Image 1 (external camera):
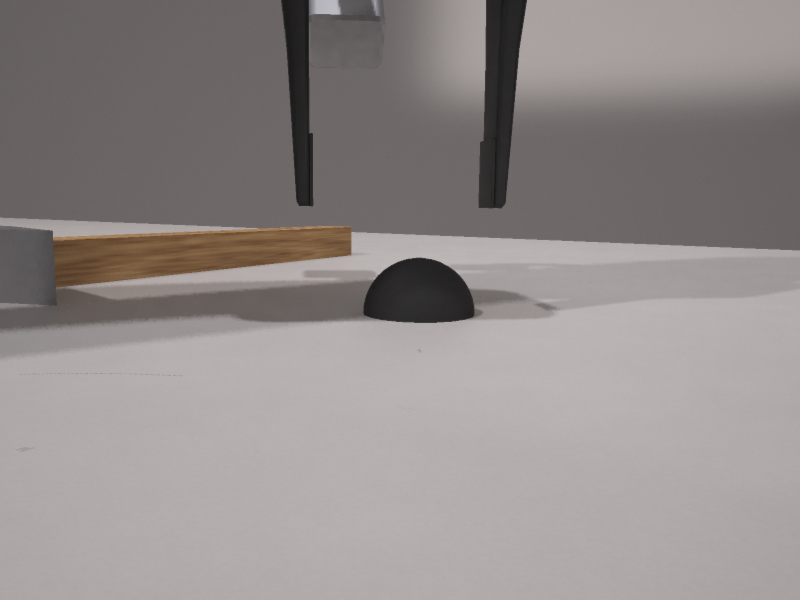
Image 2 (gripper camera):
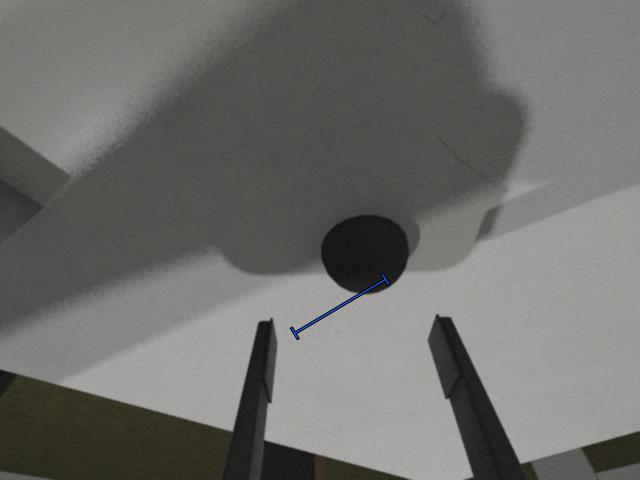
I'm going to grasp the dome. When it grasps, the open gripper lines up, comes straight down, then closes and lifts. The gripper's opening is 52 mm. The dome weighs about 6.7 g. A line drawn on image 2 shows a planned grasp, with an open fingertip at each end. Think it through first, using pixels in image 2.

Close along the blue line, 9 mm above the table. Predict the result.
Open fingertips: (294, 333) and (385, 279)
Way in: a finger hits the dome at (378, 284).
Answer: A finger hits the dome on the way in.
